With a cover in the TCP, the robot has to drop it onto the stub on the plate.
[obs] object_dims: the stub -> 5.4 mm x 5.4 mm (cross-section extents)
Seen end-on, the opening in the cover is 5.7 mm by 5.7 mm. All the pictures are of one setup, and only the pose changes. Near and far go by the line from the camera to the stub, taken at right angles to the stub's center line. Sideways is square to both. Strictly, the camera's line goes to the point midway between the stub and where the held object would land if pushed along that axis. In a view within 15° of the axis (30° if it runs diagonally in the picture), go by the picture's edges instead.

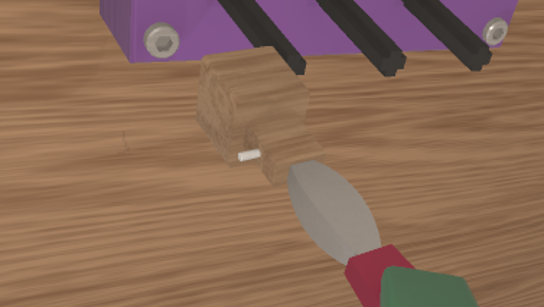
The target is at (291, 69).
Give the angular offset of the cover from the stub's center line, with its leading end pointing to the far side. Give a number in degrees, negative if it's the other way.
-8
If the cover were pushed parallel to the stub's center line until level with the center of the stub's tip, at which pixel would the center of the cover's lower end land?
(229, 78)

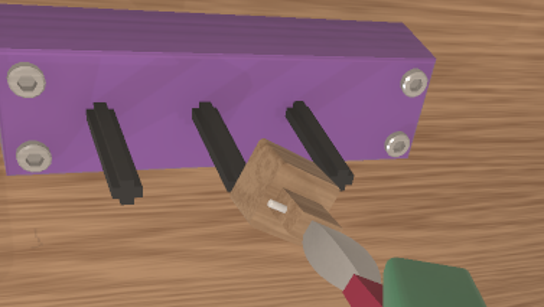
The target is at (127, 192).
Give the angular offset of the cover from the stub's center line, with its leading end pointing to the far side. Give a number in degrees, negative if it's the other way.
10
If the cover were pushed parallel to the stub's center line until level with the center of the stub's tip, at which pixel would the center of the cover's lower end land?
(266, 168)

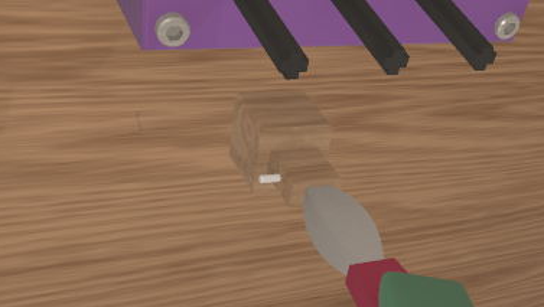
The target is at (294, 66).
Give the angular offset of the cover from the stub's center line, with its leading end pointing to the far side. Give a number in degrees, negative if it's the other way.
5
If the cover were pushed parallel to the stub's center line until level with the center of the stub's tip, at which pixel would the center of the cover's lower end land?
(256, 107)

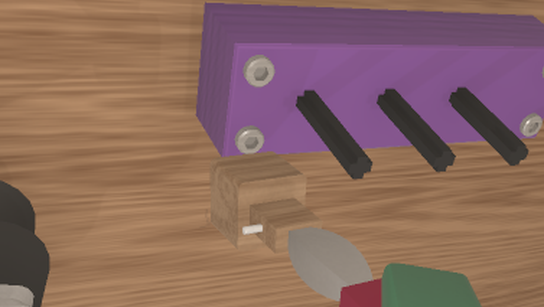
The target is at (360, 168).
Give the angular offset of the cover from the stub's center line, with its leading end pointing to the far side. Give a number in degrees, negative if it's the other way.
7
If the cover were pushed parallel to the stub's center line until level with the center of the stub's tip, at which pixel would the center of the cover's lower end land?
(235, 176)

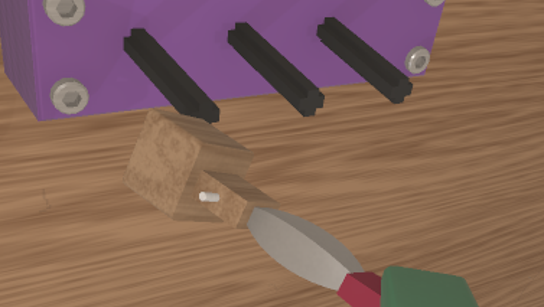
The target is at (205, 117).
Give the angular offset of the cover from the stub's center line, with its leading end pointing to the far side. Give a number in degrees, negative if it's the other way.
-10
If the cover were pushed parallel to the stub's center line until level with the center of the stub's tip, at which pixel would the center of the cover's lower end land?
(157, 142)

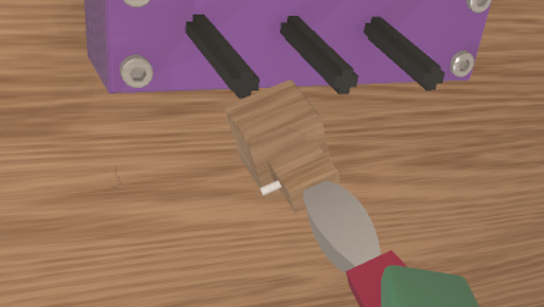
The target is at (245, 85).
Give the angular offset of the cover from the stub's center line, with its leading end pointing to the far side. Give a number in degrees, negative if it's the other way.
-2
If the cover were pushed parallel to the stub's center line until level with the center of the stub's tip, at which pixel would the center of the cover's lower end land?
(241, 91)

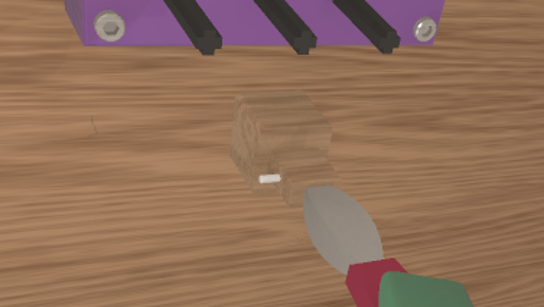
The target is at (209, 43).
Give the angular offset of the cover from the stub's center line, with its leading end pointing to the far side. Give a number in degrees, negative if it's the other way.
0
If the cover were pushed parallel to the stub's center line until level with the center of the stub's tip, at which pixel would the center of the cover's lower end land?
(209, 43)

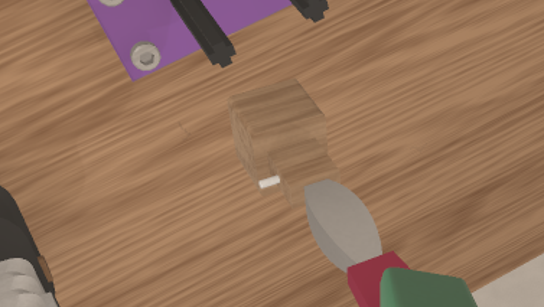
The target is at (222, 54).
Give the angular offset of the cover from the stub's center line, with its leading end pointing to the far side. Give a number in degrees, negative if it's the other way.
0
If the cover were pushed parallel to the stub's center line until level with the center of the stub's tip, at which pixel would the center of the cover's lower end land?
(214, 45)
